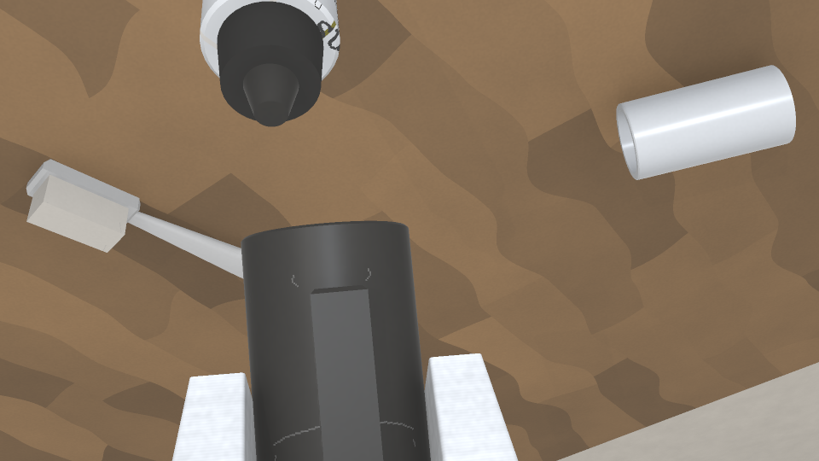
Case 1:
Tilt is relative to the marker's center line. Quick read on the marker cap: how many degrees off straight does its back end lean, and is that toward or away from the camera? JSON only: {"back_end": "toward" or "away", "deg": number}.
{"back_end": "away", "deg": 33}

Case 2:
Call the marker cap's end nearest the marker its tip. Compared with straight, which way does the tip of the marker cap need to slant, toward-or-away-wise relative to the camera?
Away from the camera

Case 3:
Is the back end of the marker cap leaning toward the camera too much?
No

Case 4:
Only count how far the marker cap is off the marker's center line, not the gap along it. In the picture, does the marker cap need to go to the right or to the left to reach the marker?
It needs to go to the left.

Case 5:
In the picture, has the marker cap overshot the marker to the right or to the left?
It has overshot to the right.

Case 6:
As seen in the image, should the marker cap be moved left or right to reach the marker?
Left

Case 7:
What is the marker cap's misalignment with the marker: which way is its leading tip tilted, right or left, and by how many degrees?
Left, 3 degrees
